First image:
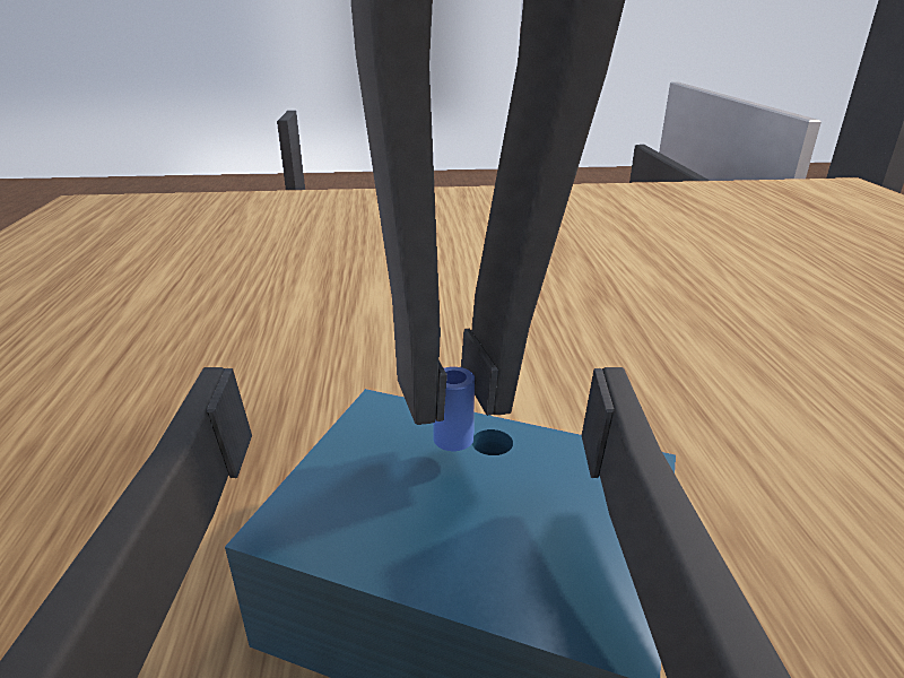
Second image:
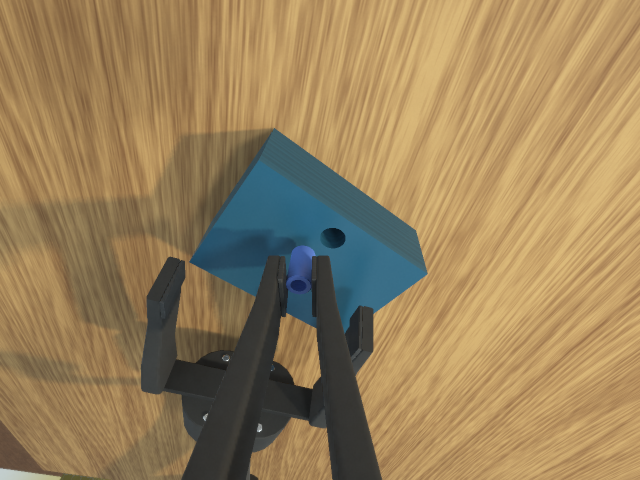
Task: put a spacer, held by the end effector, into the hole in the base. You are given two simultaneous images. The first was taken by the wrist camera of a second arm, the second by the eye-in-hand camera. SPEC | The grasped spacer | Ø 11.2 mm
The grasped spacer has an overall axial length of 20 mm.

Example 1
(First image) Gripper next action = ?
Move the spacer 11.2 mm to the right and 8.7 mm away from the viewer. Then guide it straight in.
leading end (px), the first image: [453, 438]
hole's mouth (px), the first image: [492, 442]
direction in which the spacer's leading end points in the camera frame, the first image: [0.00, 0.88, 0.48]
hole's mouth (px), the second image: [332, 238]
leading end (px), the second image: [303, 254]
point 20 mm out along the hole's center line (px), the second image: [331, 266]
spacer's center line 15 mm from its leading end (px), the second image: [299, 277]
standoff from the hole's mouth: 7.7 mm
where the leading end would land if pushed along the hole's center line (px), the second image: [305, 244]
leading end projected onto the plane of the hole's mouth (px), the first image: [453, 460]

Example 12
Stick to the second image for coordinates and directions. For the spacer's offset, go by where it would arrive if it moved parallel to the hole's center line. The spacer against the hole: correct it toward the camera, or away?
toward the camera

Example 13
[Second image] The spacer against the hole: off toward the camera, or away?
away
